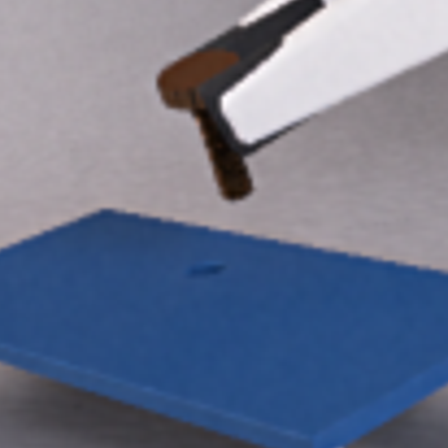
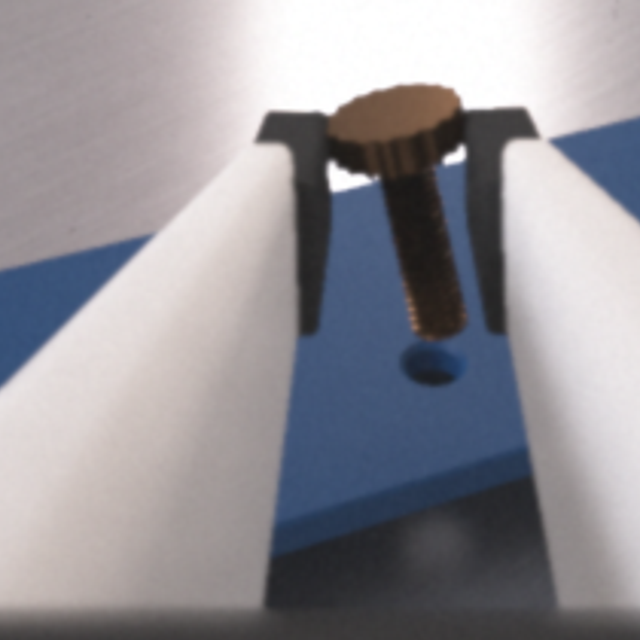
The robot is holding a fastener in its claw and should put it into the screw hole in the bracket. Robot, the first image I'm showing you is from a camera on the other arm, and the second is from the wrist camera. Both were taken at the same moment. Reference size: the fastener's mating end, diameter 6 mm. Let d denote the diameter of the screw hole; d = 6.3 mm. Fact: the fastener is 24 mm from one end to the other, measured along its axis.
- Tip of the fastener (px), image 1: [238, 193]
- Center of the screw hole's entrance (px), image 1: [206, 268]
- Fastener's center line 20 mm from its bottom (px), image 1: [205, 92]
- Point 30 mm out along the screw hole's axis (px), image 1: [167, 103]
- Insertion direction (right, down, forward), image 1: [0.13, 0.92, 0.37]
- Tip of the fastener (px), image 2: [441, 326]
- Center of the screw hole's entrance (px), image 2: [433, 362]
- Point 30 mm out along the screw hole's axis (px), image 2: [428, 125]
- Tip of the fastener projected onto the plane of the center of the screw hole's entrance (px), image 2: [442, 417]
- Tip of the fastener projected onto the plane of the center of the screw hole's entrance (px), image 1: [251, 254]
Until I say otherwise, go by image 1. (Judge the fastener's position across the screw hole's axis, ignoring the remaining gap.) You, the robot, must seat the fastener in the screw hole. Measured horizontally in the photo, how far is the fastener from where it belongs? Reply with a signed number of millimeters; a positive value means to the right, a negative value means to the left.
+8 mm
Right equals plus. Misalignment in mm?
8 mm
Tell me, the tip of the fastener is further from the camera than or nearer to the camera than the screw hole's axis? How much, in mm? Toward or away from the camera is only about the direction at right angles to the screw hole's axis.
Further, 3 mm
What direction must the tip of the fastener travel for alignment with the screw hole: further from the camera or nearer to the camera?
Nearer
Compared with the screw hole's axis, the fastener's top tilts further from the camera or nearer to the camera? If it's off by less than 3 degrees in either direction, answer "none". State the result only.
Nearer
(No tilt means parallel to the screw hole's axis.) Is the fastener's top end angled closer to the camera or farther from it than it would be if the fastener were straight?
It's angled closer to the camera.
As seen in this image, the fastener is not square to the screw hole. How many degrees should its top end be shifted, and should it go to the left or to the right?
5 degrees, to the right
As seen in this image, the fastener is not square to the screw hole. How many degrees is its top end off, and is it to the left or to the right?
5 degrees, to the left
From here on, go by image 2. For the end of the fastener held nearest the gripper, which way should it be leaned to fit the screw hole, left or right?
right
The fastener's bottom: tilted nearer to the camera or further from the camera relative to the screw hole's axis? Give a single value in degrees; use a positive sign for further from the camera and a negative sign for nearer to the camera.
-7
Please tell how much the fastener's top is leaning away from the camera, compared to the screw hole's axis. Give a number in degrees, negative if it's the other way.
7
